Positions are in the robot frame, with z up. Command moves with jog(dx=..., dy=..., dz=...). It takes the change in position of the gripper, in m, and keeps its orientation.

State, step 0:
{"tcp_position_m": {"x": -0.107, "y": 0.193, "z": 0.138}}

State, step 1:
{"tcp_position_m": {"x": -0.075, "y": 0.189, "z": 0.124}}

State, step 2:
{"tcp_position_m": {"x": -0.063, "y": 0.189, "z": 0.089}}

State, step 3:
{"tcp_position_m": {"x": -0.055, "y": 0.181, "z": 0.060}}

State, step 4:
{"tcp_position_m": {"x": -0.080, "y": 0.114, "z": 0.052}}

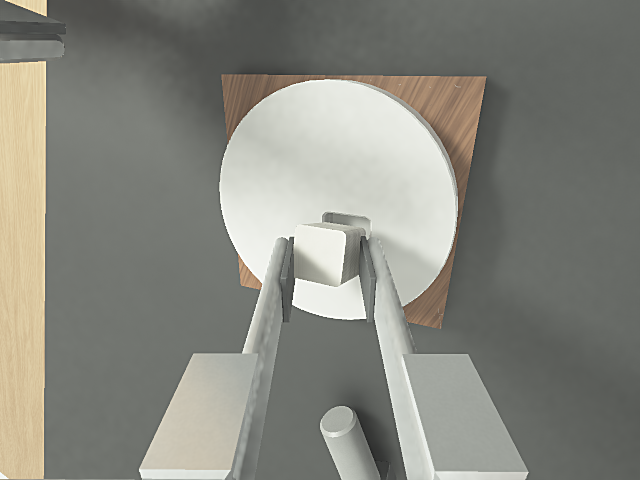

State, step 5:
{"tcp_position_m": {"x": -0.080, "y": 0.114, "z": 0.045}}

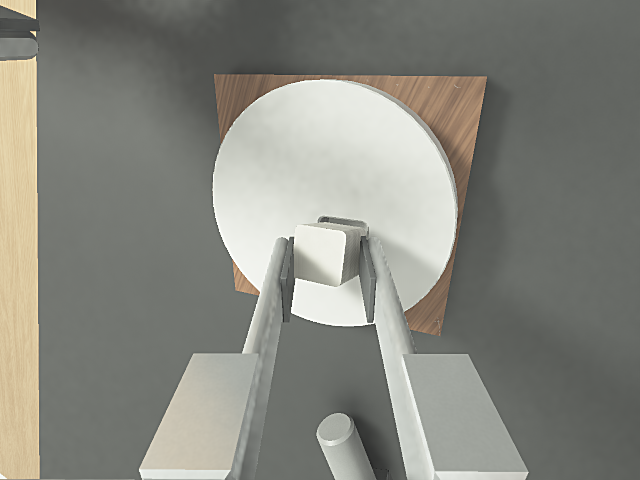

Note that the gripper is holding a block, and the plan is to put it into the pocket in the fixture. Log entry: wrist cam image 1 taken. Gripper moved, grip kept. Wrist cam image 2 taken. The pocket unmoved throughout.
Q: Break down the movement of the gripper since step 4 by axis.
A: {"x": 0.000, "y": 0.000, "z": -0.007}

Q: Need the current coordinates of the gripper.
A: {"x": -0.080, "y": 0.114, "z": 0.045}

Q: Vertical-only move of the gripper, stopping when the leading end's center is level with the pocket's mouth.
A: jog(dx=0.000, dy=0.000, dz=-0.006)
